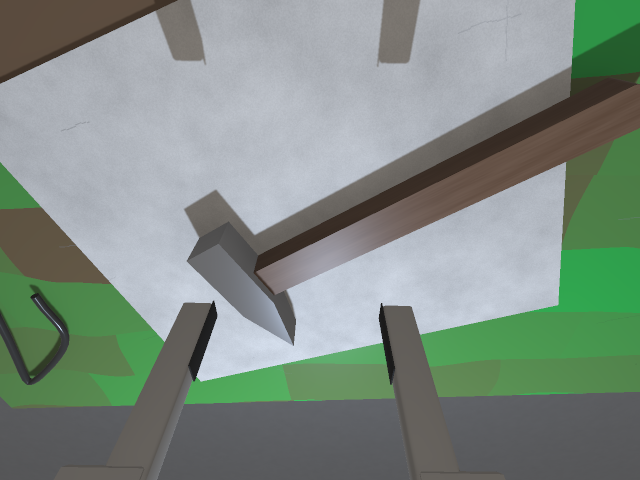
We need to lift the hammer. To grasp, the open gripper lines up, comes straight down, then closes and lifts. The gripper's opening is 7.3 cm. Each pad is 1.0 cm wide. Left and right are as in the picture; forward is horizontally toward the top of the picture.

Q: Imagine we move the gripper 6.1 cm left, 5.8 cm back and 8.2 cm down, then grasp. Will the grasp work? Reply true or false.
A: false

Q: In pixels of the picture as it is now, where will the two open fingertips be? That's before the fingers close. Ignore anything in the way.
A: (176, 283) and (274, 284)

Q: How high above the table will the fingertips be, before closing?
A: 0.6 cm

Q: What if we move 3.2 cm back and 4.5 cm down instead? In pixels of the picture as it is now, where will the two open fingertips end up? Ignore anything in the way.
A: (244, 291) and (364, 293)

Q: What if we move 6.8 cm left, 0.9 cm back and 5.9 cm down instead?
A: (131, 246) and (251, 248)

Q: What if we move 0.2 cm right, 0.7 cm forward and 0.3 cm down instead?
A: (219, 292) and (384, 294)

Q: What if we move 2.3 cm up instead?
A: (200, 350) and (387, 353)
